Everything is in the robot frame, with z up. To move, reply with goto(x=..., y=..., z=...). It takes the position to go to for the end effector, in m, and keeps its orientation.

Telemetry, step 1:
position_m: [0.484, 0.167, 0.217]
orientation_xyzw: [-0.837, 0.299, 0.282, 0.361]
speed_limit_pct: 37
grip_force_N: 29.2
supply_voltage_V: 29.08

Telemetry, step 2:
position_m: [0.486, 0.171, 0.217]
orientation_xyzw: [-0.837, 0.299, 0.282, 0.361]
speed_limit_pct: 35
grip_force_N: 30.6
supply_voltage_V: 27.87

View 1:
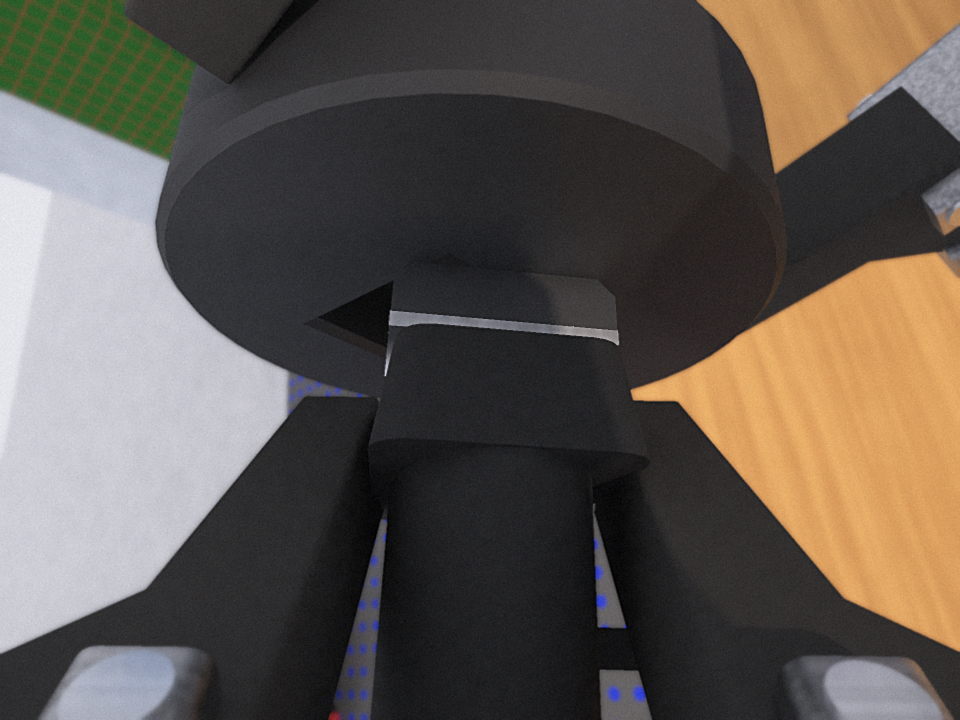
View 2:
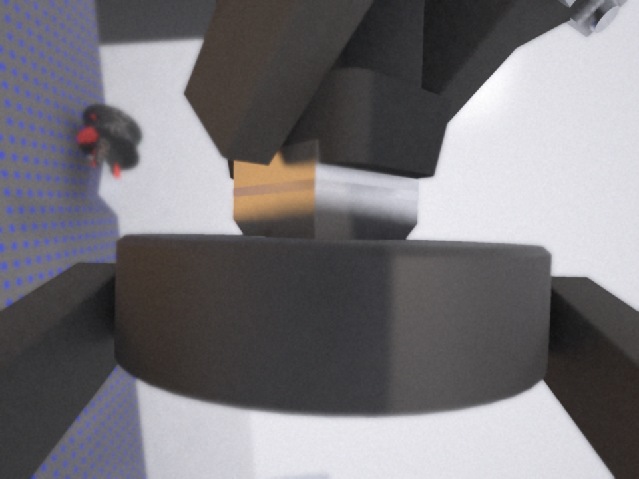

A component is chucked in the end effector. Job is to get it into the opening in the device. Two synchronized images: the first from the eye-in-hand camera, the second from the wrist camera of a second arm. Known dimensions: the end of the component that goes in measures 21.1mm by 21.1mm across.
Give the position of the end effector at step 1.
[0.484, 0.167, 0.217]

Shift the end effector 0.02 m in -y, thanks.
goto(x=0.486, y=0.151, z=0.217)

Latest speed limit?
35%
